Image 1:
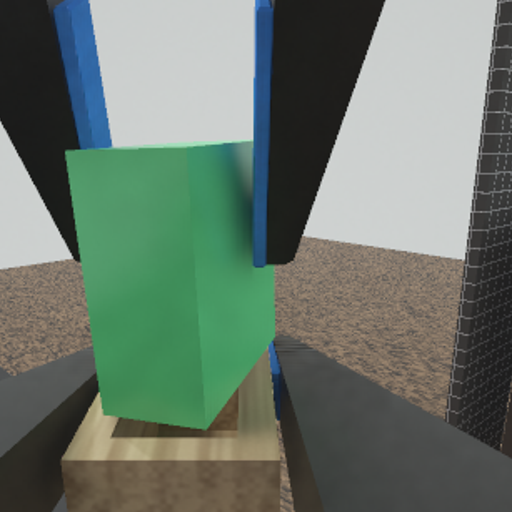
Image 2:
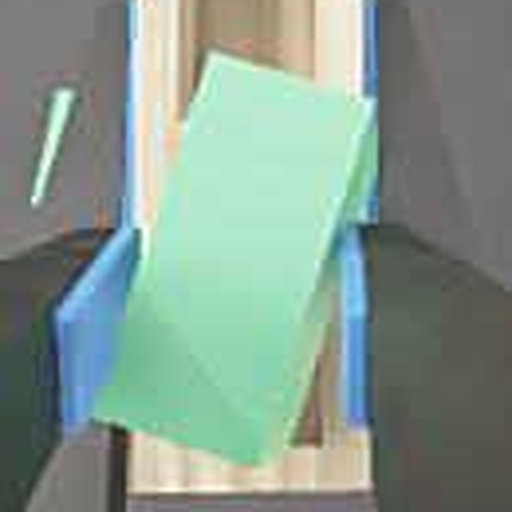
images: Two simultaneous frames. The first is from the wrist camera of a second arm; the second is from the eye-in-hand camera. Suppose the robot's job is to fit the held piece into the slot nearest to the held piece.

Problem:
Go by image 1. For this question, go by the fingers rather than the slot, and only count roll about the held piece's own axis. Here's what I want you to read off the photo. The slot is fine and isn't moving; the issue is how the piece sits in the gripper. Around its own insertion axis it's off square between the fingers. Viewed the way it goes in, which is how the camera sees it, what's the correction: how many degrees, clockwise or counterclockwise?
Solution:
18 degrees counterclockwise
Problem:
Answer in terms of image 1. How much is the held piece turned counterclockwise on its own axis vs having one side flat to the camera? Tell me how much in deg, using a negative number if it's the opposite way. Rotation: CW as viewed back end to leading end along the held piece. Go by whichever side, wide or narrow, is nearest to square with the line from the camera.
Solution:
-24
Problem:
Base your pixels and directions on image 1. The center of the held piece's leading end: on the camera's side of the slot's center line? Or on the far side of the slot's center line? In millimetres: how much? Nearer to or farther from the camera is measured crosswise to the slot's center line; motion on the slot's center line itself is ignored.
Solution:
0 mm
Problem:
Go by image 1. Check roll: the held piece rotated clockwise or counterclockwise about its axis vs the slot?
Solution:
Clockwise
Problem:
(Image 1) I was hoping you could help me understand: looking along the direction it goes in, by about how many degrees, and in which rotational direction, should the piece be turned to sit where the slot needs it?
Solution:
18° counterclockwise
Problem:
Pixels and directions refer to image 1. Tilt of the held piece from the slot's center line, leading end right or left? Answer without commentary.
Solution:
Right
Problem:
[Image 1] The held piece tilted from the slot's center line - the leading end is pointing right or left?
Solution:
Right
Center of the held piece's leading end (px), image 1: (201, 370)
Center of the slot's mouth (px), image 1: (187, 379)
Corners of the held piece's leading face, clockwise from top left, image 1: (103, 415), (198, 330), (275, 336), (206, 430)
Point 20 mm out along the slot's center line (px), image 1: (183, 284)
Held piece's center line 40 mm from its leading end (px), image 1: (187, 163)
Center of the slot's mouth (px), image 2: (248, 292)
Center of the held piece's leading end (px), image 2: (268, 291)
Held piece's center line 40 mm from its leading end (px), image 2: (236, 259)
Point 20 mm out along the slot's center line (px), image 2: (237, 278)
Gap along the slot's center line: 2 mm
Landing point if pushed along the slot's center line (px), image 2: (269, 292)
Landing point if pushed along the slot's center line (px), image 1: (202, 379)
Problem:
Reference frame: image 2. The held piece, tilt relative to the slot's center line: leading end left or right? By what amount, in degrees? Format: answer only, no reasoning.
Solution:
Right, 2°
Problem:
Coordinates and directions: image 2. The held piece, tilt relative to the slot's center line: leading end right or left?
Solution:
Right
